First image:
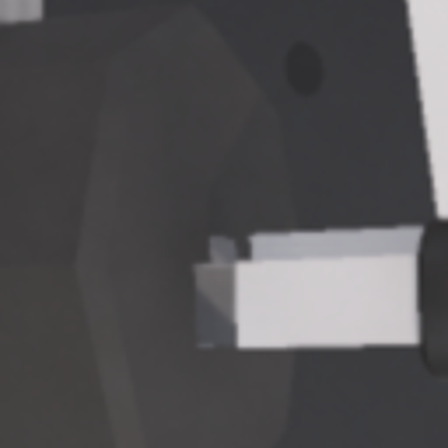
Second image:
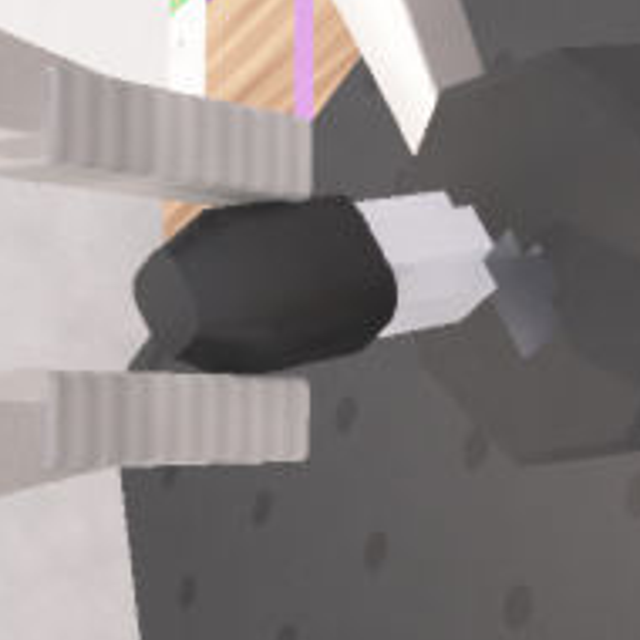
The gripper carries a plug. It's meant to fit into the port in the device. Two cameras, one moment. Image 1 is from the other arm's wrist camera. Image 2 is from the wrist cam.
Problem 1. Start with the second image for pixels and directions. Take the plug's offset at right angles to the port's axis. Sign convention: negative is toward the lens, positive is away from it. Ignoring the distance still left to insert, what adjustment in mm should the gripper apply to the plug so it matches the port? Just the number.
-3

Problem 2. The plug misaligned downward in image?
No

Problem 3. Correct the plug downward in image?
Yes
